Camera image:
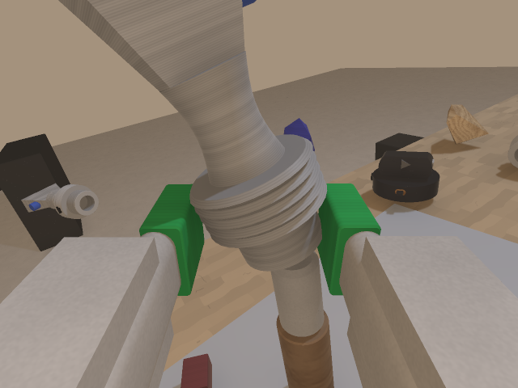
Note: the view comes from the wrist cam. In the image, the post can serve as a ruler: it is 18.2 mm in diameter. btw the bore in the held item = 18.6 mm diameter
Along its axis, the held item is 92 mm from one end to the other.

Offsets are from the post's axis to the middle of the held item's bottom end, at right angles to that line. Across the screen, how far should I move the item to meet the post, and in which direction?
2.9 mm to the right
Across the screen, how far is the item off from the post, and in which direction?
2.9 mm to the left
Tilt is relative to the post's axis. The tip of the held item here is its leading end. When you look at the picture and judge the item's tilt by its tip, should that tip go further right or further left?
The tip should go further left.
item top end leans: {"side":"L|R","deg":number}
{"side":"L","deg":14}
